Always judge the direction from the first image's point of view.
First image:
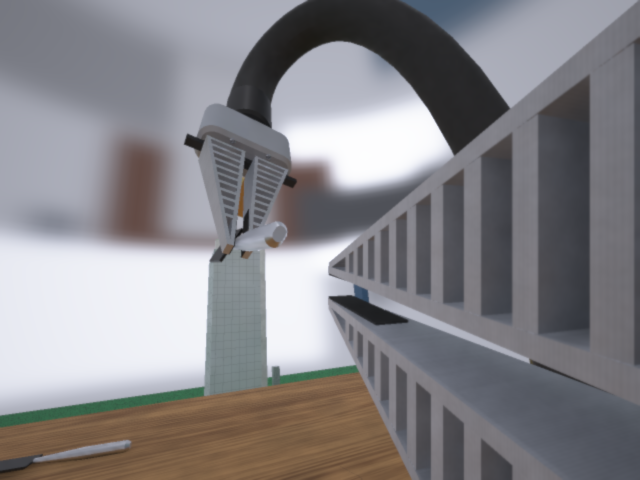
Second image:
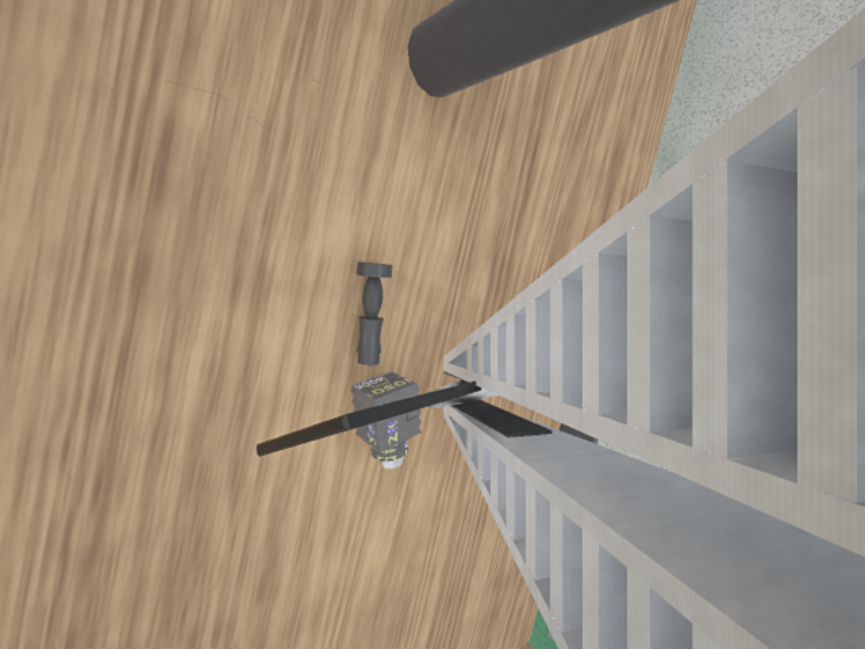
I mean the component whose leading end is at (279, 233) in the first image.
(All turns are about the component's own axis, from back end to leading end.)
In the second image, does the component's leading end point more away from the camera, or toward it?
Away

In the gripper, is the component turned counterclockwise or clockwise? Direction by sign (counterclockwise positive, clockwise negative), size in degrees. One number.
-19.9

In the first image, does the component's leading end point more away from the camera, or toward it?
Toward

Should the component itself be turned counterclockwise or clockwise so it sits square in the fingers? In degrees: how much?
Counterclockwise, 19.9°
